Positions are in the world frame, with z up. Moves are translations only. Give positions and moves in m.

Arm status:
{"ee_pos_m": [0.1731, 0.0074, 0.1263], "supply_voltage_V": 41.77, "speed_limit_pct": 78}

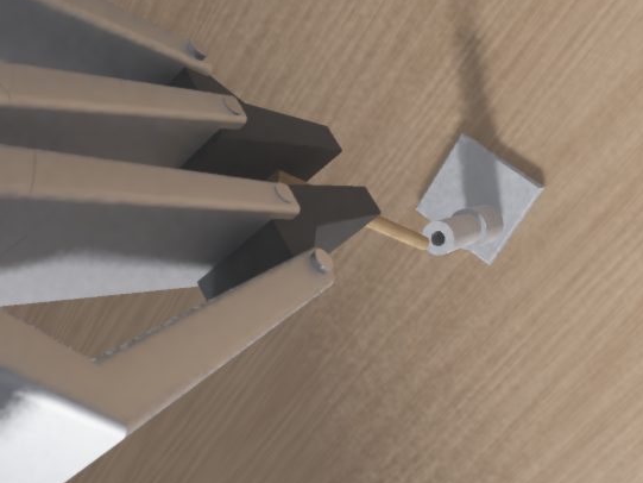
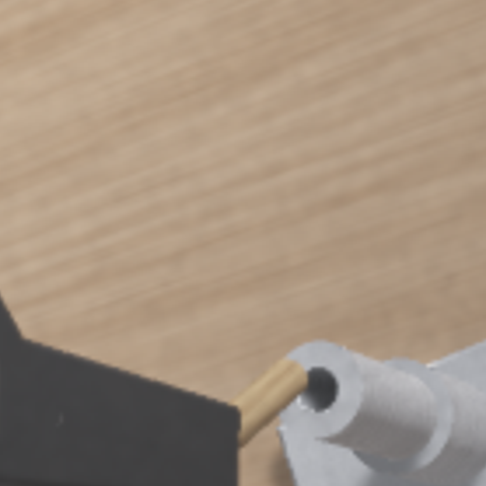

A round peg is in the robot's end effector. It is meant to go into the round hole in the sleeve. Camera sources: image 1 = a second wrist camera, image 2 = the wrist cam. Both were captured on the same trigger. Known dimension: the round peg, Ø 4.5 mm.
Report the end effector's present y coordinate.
0.0074
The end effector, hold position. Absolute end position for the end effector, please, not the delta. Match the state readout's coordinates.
[0.1731, 0.0074, 0.1263]
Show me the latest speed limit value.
78%
